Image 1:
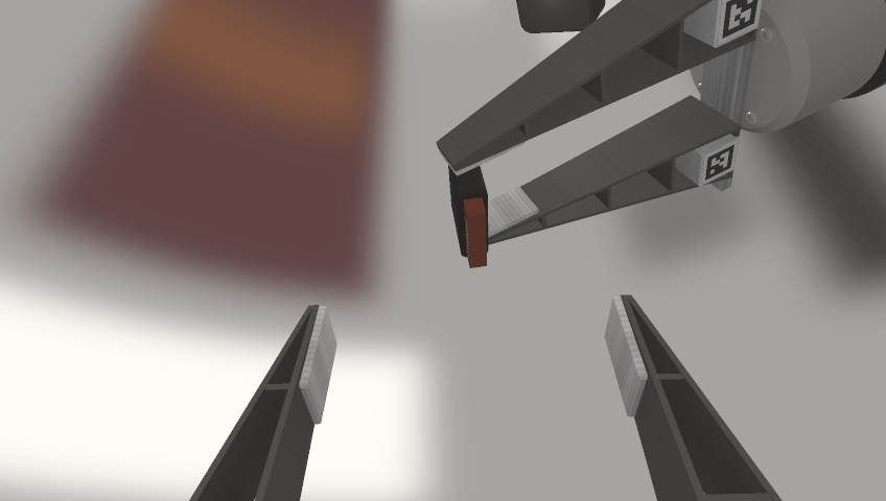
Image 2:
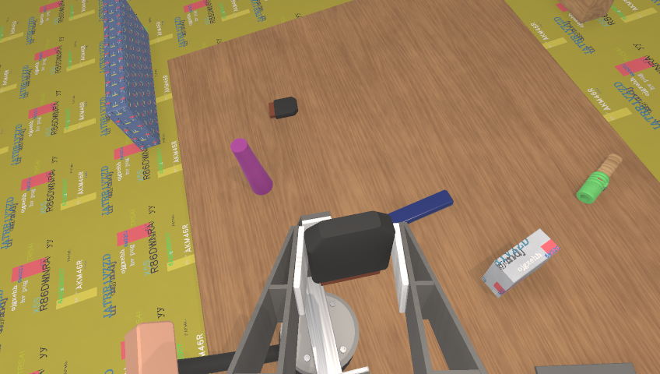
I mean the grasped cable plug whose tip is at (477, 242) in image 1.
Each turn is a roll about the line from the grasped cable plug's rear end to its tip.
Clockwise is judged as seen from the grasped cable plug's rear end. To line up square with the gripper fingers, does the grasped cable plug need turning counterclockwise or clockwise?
clockwise
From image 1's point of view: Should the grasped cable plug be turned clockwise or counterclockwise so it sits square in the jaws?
counterclockwise
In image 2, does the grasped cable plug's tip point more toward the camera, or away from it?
away
